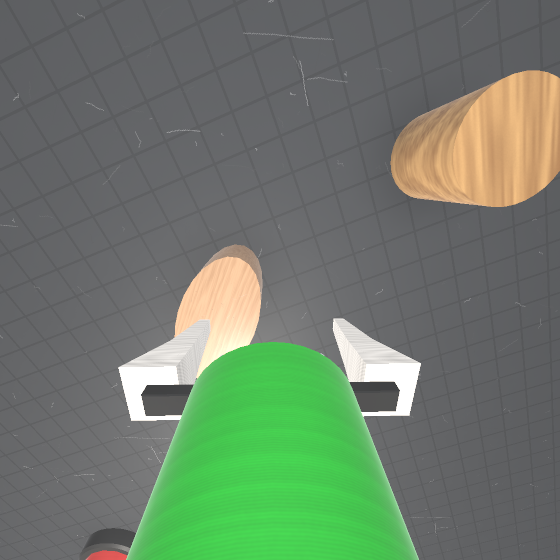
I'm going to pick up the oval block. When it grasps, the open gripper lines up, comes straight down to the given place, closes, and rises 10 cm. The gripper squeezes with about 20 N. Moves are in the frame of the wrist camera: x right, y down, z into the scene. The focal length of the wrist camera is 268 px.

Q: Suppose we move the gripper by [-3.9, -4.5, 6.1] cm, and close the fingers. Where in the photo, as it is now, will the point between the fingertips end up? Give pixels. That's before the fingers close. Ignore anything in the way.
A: [226, 258]

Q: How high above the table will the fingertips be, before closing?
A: 2.8 cm

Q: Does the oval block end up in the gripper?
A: No

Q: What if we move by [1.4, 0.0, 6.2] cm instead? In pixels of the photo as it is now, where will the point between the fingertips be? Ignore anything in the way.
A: [291, 311]

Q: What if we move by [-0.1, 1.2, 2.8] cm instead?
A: [271, 334]
